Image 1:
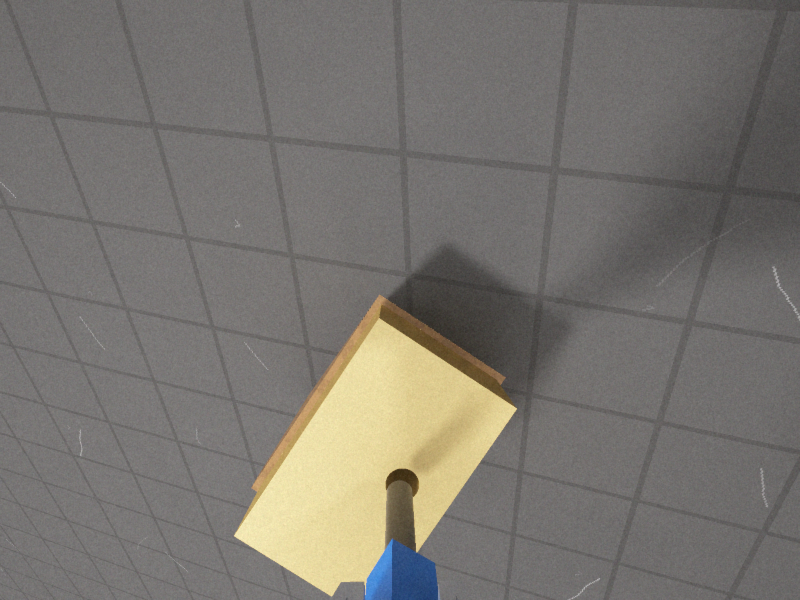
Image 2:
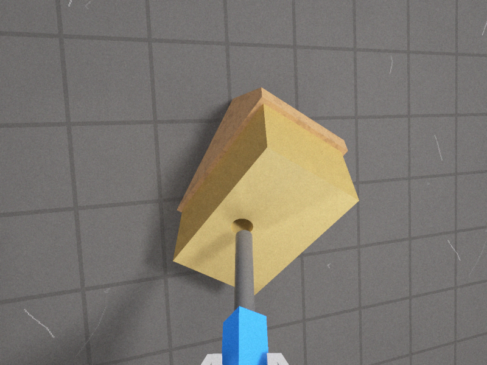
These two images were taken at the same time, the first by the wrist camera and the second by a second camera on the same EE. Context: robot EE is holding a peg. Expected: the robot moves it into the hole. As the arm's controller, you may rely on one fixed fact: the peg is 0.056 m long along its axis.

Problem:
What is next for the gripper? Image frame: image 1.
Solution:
It's lined up and straight, so push it straight in.
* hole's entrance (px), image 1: (402, 484)
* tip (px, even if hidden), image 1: (399, 491)
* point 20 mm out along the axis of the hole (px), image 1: (403, 525)
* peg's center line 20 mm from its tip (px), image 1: (400, 537)
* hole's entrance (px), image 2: (242, 226)
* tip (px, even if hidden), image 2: (243, 235)
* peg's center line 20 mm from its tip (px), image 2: (244, 284)
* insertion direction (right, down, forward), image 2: [0.00, -0.61, 0.80]
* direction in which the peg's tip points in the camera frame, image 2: [0.00, -0.59, 0.81]
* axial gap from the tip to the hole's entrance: 4 mm
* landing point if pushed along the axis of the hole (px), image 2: (243, 226)
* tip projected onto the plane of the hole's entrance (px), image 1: (399, 484)
